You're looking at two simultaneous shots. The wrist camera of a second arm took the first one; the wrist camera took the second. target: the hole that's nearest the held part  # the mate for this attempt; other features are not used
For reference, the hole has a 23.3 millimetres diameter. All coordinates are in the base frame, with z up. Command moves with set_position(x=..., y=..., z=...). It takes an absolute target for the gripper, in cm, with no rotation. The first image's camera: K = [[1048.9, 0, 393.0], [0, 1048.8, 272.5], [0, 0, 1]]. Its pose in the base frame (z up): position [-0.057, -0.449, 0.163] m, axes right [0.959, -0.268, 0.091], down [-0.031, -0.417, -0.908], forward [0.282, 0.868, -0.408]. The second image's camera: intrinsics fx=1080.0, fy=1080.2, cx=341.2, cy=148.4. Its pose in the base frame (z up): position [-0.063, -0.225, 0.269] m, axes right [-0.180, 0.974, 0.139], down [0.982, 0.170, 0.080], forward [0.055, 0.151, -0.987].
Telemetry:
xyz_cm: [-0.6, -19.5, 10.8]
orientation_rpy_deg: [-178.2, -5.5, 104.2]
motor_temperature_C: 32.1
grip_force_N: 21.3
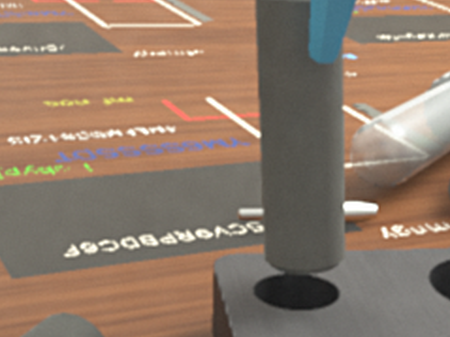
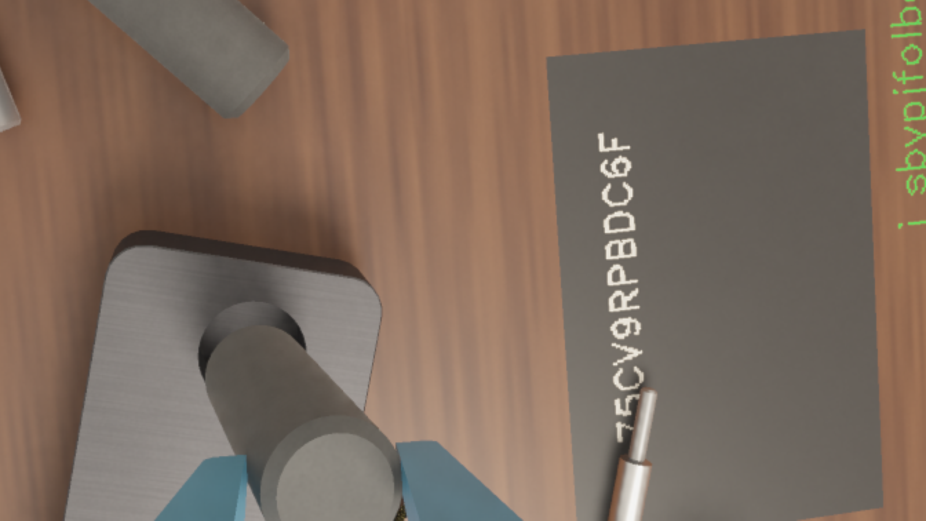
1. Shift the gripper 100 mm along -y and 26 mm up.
set_position(x=-0.6, y=-29.5, z=13.4)
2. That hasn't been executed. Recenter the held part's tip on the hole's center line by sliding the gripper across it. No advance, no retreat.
set_position(x=-0.8, y=-19.5, z=10.8)
